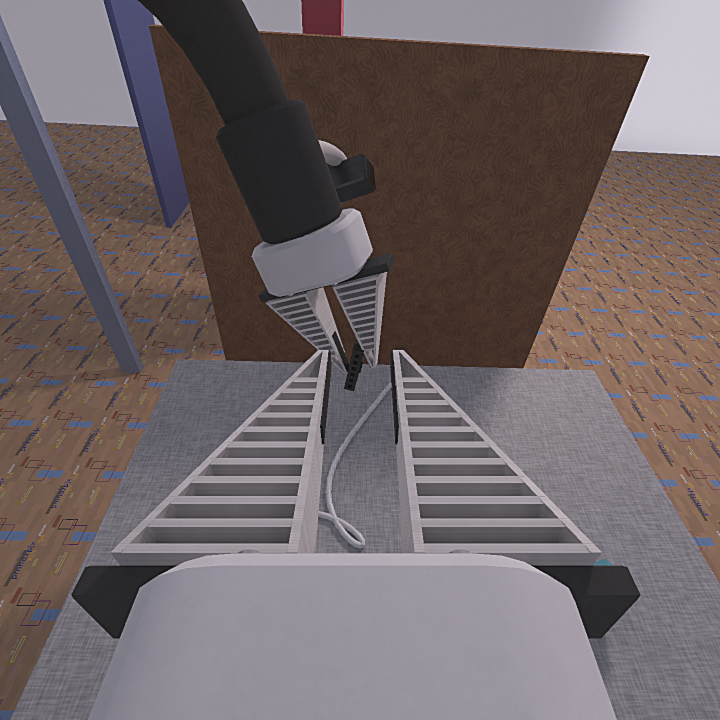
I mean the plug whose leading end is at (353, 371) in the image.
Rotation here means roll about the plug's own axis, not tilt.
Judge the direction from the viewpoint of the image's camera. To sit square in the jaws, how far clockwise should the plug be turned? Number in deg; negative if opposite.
-31
